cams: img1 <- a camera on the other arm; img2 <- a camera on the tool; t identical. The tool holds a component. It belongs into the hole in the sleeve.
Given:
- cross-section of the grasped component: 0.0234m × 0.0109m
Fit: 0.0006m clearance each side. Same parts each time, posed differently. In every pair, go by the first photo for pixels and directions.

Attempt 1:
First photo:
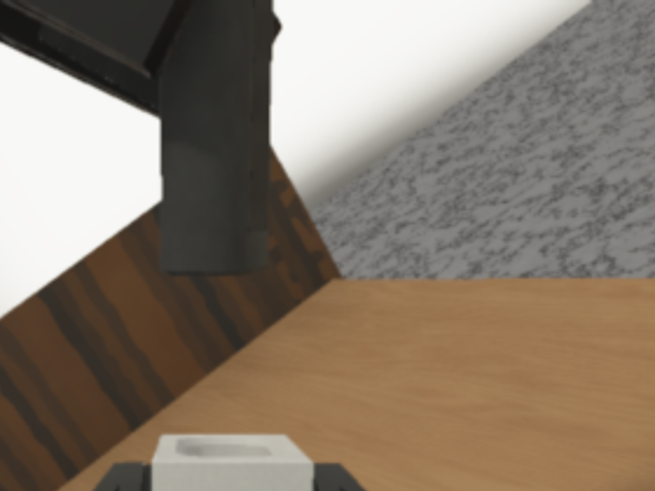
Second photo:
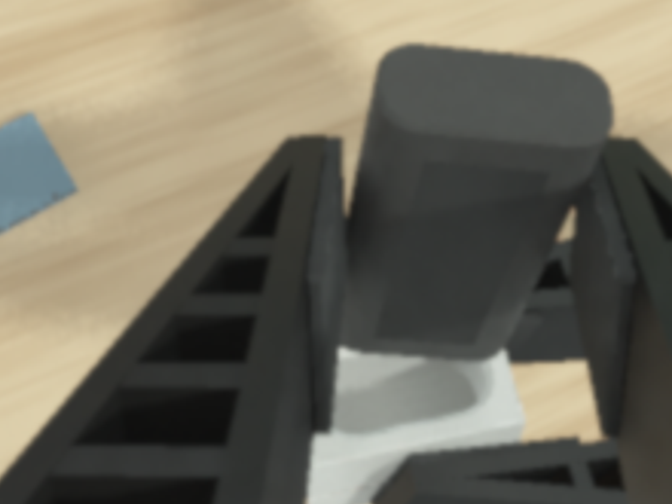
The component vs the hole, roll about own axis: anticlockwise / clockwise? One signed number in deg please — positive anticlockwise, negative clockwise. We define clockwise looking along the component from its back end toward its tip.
-14

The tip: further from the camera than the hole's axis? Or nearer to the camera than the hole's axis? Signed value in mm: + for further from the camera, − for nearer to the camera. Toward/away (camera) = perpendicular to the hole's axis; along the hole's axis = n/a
-1.0

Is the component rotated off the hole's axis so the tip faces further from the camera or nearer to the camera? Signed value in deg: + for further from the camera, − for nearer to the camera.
7

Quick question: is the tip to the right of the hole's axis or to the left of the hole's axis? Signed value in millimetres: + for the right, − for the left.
-1.6

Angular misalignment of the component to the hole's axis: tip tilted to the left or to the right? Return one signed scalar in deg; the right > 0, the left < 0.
0

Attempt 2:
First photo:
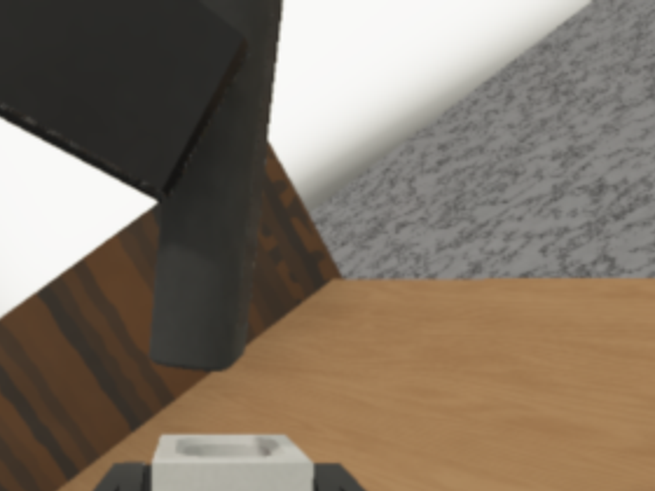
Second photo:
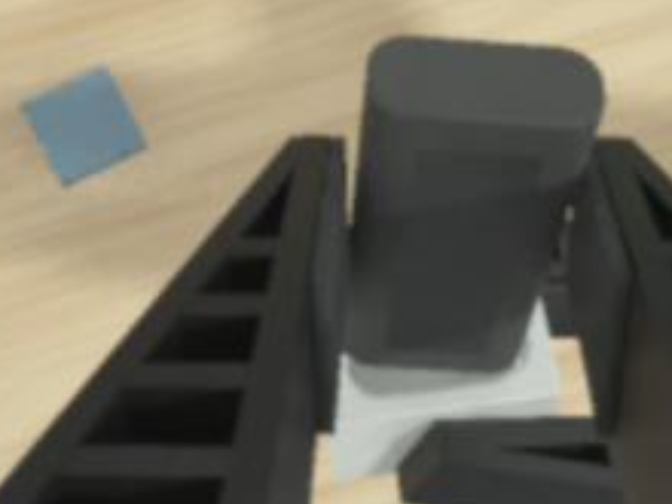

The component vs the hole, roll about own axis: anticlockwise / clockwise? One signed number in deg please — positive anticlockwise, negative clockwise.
-9

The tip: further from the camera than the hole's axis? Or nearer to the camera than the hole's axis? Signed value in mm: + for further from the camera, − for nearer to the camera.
1.2

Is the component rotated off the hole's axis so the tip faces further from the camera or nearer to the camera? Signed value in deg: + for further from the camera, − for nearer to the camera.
7

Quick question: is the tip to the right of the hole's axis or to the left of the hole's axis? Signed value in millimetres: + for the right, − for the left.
-4.0

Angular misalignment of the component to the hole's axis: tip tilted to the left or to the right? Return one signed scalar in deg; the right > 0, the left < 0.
-6

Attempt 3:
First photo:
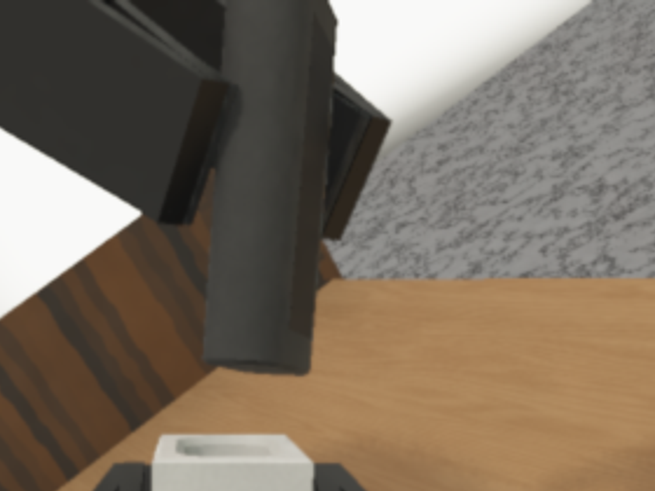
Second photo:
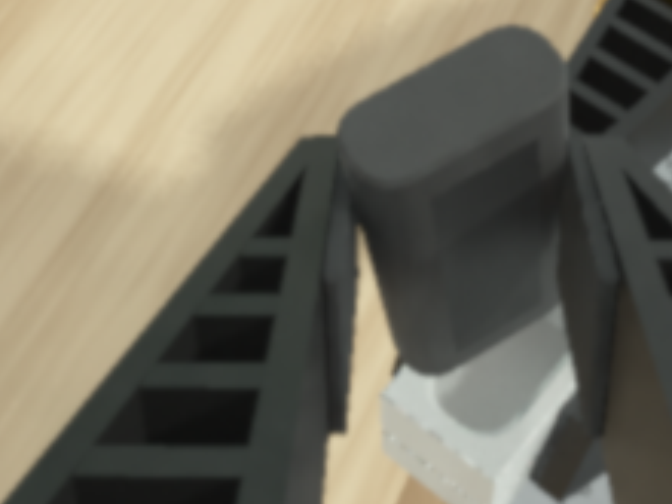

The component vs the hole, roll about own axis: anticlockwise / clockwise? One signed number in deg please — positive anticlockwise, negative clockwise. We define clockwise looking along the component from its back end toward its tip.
-20

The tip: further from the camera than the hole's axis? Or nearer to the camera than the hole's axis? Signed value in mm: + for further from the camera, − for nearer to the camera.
2.6

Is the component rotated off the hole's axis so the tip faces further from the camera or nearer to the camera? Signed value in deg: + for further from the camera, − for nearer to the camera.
-4

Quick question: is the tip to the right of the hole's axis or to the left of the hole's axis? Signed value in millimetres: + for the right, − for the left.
4.1

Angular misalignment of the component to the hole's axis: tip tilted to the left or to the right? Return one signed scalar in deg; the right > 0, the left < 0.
-3

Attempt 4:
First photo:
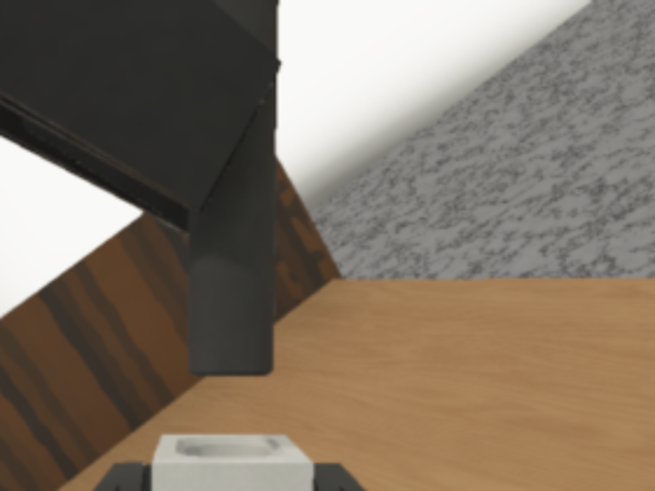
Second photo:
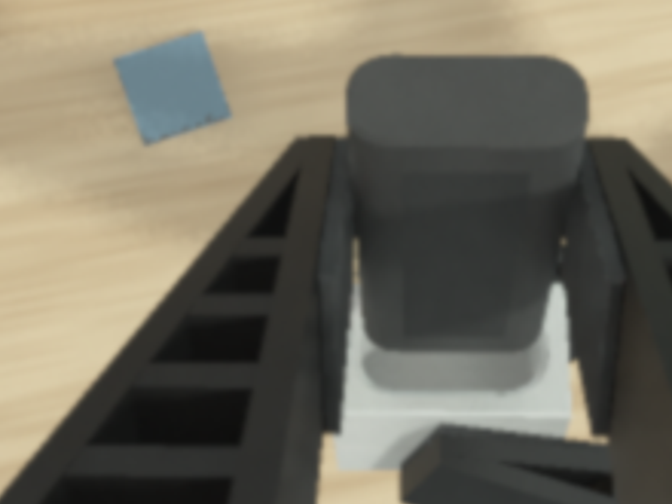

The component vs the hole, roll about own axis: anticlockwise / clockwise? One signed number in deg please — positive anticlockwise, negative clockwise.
0

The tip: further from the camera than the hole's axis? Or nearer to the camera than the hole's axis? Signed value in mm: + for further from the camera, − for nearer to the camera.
0.0

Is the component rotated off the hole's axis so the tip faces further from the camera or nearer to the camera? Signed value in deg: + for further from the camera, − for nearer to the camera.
0

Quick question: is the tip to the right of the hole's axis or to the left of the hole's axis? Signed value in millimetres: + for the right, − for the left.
0.0

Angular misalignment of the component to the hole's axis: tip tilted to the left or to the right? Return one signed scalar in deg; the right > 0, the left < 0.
0
